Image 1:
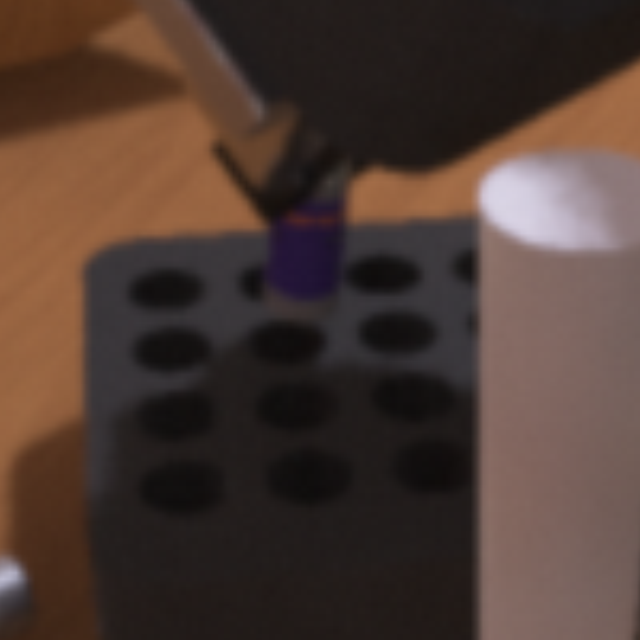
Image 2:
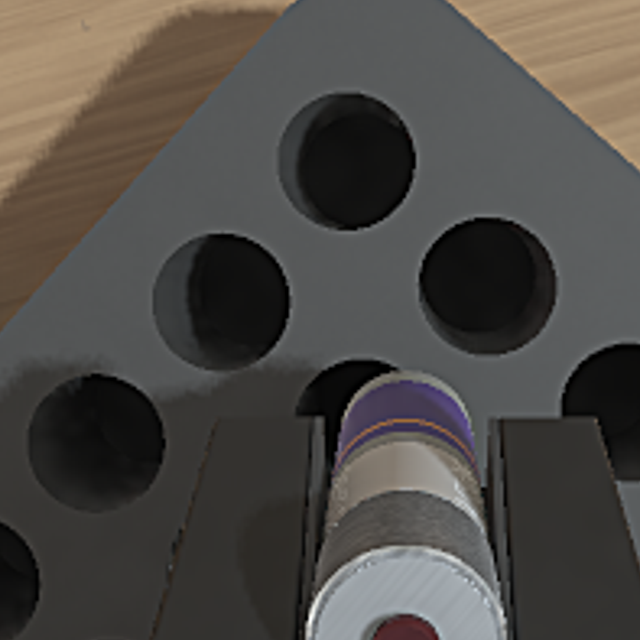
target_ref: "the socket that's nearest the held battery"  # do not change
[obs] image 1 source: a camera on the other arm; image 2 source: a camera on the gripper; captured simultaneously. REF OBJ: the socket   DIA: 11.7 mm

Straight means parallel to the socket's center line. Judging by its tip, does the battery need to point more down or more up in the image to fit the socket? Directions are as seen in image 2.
down
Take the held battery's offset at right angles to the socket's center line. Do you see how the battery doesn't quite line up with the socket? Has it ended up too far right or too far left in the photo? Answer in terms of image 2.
It's ended up too far right.
